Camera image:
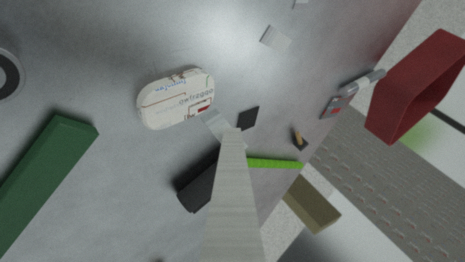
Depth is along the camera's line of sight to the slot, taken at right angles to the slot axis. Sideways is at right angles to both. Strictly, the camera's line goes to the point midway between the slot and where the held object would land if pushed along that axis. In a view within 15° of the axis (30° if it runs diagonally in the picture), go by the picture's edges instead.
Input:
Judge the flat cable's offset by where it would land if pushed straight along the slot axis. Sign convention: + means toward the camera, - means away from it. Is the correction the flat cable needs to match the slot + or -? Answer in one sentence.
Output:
The correction is -.
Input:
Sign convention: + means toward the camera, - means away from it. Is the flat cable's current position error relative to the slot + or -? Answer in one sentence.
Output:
The error is +.
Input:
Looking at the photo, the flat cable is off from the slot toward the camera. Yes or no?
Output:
Yes
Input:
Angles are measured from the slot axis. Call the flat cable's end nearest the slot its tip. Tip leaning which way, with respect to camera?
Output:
Toward the camera.
